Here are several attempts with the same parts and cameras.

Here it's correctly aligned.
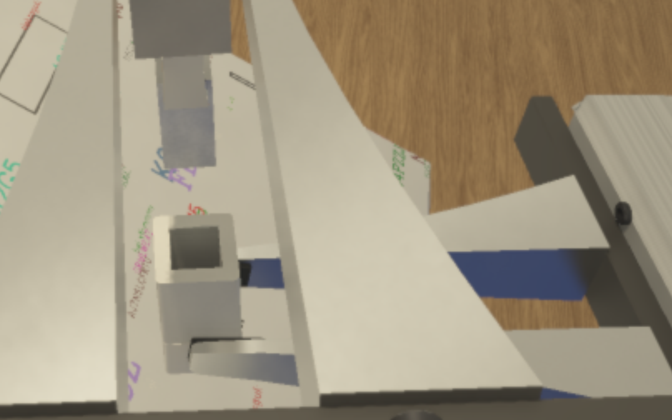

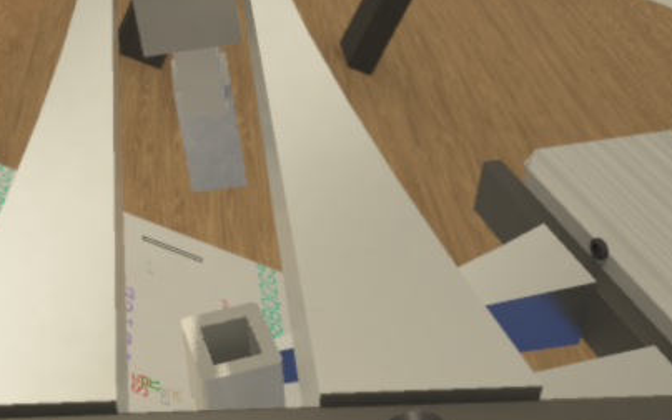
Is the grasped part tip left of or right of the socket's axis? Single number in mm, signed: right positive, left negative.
0.9
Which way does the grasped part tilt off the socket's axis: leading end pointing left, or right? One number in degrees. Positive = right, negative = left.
3
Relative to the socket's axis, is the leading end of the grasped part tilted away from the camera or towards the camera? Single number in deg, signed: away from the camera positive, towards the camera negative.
1
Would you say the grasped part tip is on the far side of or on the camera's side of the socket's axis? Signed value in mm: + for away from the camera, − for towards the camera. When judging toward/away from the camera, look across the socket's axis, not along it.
-3.6
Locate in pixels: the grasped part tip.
[217, 171]

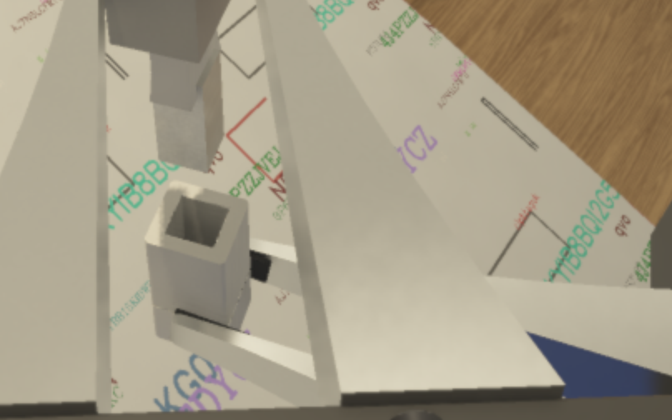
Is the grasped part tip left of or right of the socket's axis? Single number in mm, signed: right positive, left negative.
-0.1
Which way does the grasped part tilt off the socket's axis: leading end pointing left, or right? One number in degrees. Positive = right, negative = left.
0
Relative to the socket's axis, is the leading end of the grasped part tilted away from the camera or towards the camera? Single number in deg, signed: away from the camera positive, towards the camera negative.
0
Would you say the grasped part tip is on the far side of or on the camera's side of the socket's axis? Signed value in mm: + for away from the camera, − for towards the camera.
-0.2
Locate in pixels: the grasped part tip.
[191, 149]

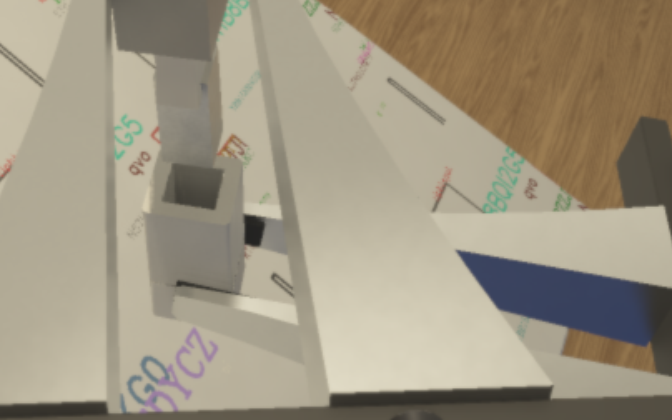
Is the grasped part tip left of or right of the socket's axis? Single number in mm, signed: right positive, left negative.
0.4
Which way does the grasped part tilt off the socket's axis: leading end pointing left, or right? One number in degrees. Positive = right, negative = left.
1
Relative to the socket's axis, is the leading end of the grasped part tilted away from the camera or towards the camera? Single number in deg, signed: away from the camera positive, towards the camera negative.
2
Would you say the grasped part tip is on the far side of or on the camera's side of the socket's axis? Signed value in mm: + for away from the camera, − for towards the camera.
2.0
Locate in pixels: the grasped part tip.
[193, 146]

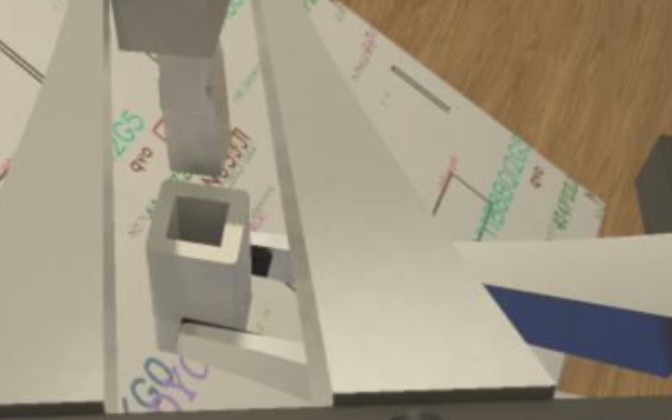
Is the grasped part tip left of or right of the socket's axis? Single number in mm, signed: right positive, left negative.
1.3
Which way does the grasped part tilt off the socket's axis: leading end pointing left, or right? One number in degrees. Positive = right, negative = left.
2
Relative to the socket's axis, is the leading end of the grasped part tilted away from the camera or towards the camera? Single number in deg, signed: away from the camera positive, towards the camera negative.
-3
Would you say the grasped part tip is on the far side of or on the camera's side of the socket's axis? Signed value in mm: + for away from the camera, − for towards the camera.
8.9
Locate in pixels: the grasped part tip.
[201, 156]

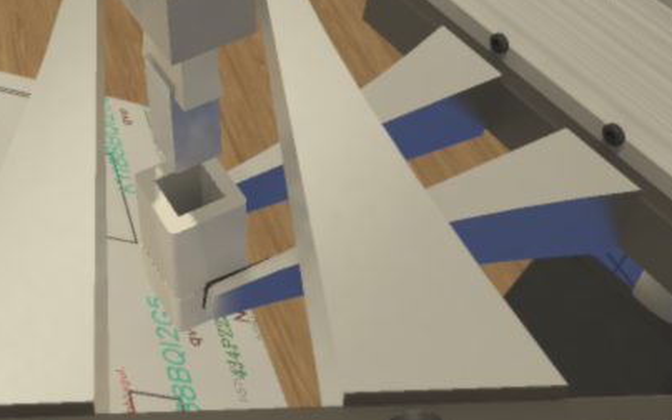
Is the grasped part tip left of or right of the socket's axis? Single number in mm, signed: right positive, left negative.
0.0
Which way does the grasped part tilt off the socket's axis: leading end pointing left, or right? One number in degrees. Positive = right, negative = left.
0
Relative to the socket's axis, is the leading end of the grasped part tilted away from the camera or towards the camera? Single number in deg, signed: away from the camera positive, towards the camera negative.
0
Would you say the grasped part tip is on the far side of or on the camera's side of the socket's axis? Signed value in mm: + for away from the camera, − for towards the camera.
-0.1
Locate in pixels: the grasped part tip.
[186, 148]

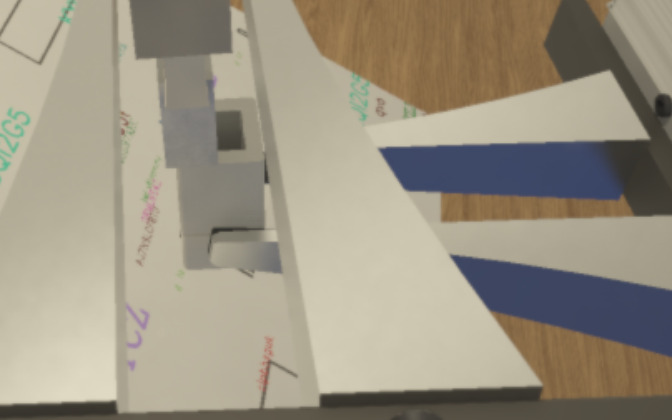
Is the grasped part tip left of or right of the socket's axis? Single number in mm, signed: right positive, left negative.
-5.0
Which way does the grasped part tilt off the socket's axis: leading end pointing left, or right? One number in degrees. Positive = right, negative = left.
0
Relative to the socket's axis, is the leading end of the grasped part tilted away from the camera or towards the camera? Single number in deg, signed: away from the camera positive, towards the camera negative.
0
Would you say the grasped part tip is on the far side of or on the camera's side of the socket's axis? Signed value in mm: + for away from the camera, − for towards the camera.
-6.0
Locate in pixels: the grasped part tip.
[190, 148]

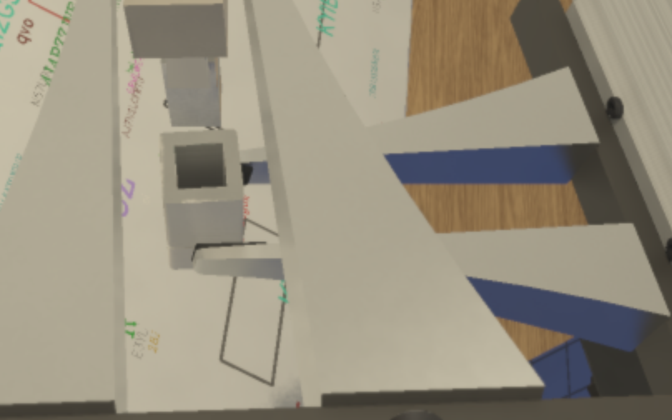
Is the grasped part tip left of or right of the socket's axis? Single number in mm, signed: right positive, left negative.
-0.1
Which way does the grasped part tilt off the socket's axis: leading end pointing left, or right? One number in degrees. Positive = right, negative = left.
3
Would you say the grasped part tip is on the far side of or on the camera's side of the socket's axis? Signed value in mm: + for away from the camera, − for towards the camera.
1.5
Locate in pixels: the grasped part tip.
[196, 106]
